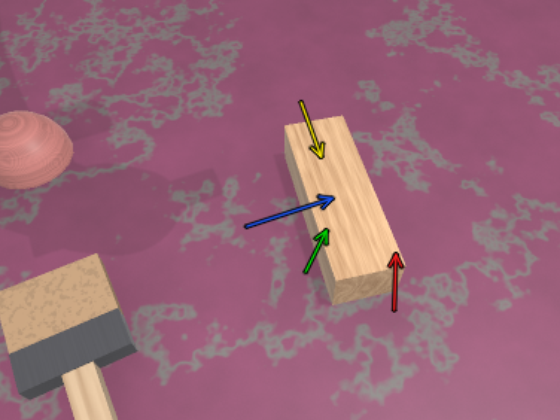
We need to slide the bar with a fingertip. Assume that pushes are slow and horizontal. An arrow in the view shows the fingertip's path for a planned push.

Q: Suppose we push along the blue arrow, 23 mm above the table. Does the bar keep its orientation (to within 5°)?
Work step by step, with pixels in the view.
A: The push goes from [246, 226] to [332, 198].
In the view, it goes mostly right.
The center of mass is at [337, 204]. Projected to the push's height, it's at [338, 198].
The push's line passes through the center of mass.
Pushing right, through the center of mass, slides it with almost no turn.
Answer: Yes.
